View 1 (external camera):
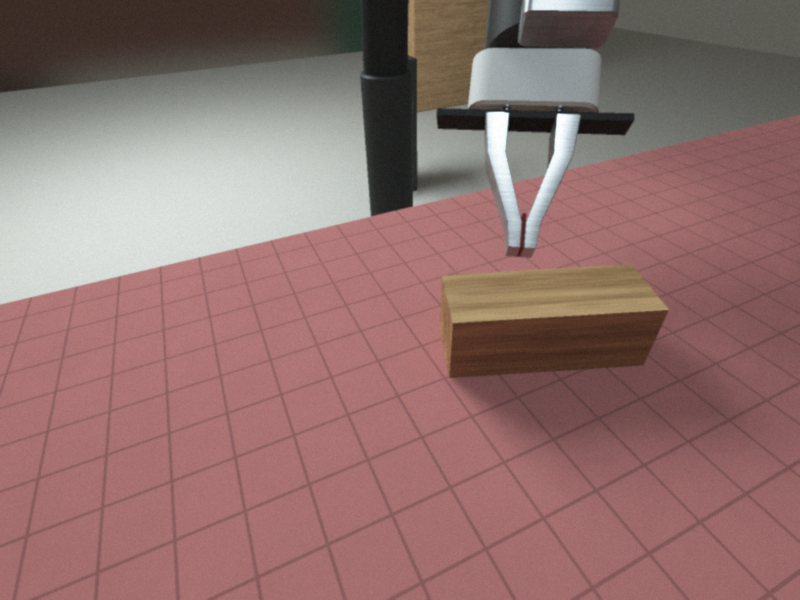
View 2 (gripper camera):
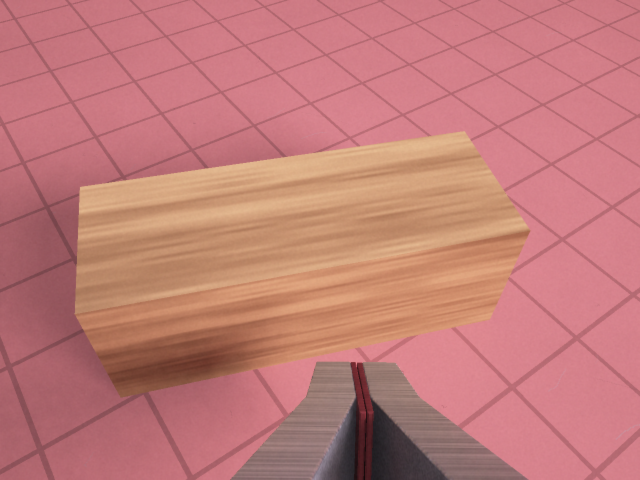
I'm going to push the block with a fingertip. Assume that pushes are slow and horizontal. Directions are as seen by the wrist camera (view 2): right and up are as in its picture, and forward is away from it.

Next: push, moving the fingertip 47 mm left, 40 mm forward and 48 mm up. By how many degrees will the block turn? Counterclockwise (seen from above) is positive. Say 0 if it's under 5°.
-40

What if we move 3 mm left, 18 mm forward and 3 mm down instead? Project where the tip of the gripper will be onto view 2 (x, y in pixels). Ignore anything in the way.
(338, 397)

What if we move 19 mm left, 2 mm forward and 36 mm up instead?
(267, 239)

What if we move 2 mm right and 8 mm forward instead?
(361, 398)
